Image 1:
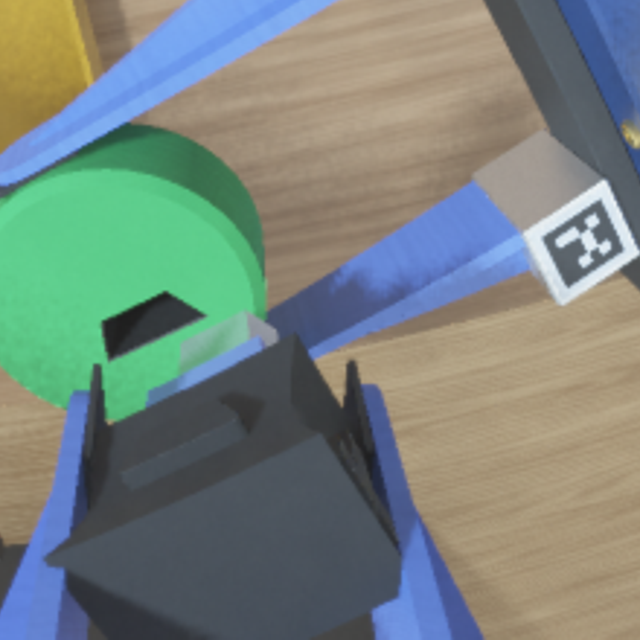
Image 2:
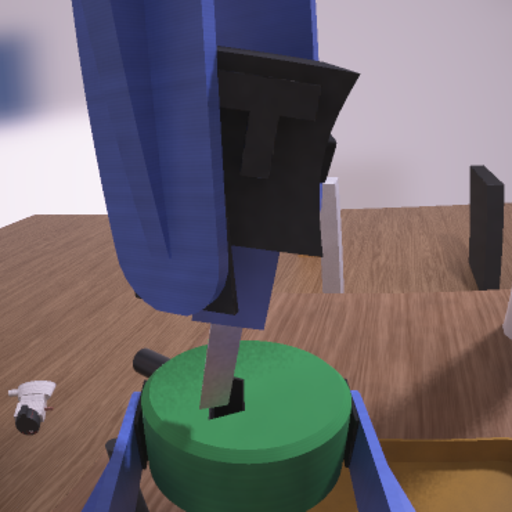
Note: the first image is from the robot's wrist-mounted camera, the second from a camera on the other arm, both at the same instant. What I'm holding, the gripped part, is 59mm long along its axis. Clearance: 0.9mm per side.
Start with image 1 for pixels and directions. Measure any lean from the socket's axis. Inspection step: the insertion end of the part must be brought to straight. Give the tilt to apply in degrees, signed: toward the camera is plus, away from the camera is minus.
11°
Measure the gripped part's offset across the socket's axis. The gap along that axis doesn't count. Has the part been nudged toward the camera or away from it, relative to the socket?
Toward it
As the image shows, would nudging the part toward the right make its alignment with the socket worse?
Yes
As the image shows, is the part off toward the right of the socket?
Yes
